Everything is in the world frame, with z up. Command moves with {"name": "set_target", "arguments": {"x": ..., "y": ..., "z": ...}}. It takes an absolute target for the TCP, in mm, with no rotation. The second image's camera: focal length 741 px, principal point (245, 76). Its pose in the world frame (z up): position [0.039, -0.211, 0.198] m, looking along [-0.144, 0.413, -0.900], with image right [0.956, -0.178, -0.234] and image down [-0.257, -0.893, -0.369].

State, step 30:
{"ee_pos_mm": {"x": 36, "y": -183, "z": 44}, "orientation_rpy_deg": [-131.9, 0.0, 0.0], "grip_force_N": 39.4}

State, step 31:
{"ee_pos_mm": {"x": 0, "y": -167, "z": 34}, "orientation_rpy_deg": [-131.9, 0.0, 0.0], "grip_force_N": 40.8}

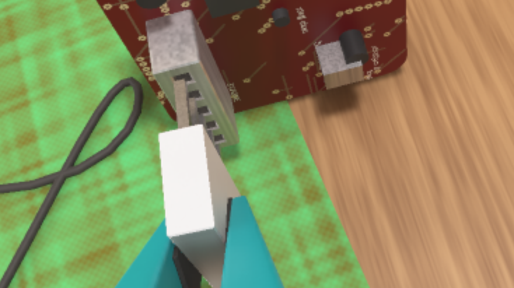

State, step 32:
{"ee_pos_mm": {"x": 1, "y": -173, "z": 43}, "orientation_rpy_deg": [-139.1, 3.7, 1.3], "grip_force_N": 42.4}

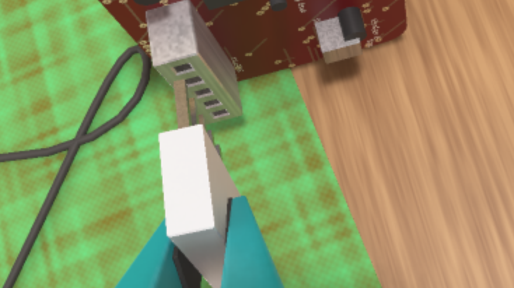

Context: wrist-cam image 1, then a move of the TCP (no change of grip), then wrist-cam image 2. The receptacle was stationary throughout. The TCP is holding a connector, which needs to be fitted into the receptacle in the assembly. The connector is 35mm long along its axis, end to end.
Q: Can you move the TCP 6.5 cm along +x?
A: {"name": "set_target", "arguments": {"x": 66, "y": -173, "z": 43}}
